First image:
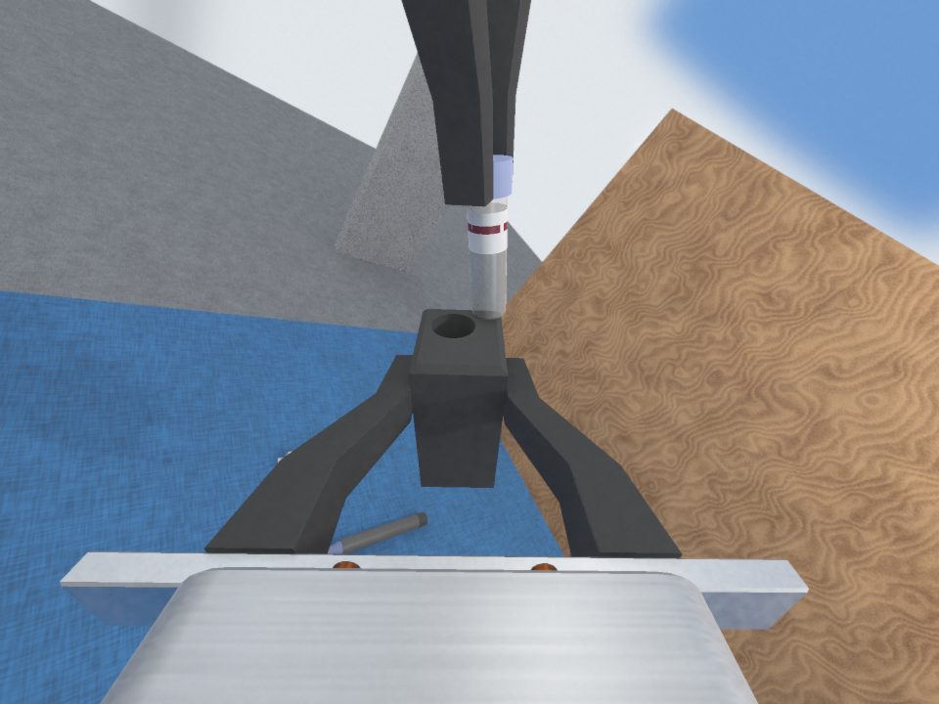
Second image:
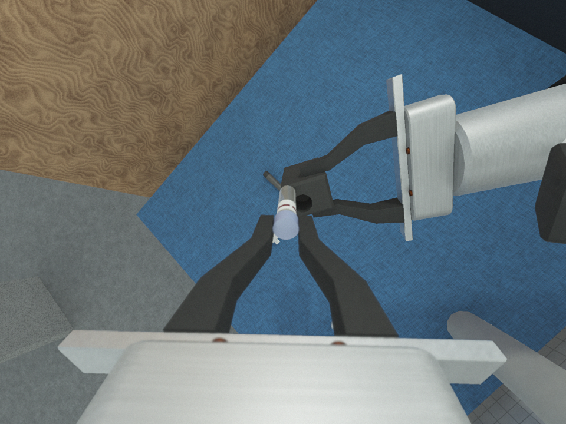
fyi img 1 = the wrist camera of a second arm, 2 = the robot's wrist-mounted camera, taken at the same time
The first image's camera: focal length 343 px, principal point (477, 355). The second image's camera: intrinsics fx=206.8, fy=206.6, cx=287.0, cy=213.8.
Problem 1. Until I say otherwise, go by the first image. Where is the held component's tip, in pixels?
(489, 312)
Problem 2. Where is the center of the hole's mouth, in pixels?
(453, 325)
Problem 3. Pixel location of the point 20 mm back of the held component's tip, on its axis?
(488, 263)
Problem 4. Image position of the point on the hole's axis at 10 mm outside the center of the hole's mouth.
(453, 301)
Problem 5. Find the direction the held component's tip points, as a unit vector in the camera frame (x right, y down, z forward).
[0.04, 0.79, 0.61]
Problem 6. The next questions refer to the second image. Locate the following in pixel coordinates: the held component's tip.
(287, 192)
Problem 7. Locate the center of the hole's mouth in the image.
(302, 203)
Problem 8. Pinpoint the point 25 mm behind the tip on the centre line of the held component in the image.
(286, 207)
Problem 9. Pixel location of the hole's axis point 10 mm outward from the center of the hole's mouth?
(303, 208)
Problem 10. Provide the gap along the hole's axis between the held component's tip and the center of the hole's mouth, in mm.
1
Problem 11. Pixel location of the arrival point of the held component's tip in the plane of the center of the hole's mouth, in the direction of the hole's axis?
(287, 192)
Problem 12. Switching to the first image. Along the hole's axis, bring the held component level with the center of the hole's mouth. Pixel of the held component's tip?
(488, 313)
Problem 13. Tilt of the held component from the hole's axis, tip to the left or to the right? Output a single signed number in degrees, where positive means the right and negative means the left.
+4.4
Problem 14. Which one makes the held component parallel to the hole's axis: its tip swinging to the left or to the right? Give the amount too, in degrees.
4.4° left
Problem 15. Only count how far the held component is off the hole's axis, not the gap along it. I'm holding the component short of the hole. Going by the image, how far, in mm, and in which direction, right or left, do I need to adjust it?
13 mm, left
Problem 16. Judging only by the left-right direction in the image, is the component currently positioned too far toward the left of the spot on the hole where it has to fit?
No
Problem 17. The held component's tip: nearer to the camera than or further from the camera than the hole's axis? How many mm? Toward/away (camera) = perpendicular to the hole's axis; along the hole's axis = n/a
9 mm further
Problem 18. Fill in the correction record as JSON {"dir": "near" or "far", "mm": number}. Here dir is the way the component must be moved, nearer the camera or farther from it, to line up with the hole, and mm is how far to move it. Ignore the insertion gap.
{"dir": "near", "mm": 9}
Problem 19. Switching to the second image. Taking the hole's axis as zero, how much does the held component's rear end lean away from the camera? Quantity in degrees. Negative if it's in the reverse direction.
+4.4
